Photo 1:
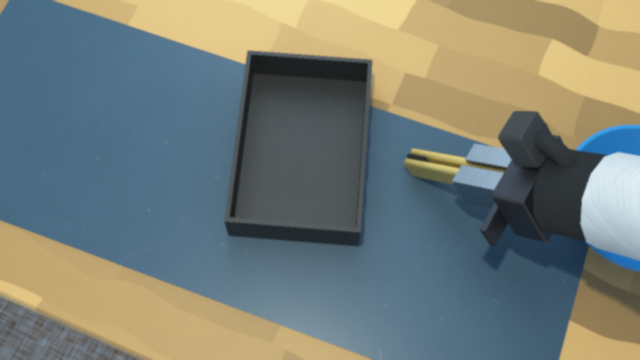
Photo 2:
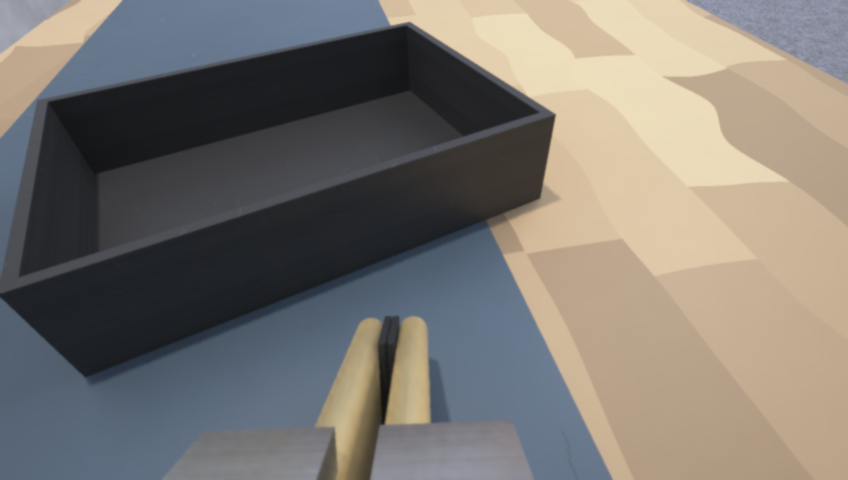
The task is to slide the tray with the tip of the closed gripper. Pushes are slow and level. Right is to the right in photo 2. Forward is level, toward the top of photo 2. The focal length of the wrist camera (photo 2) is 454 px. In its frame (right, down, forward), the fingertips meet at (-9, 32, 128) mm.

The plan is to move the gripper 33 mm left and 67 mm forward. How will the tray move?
It slides along with almost no turn.

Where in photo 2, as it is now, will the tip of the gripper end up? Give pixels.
(317, 206)
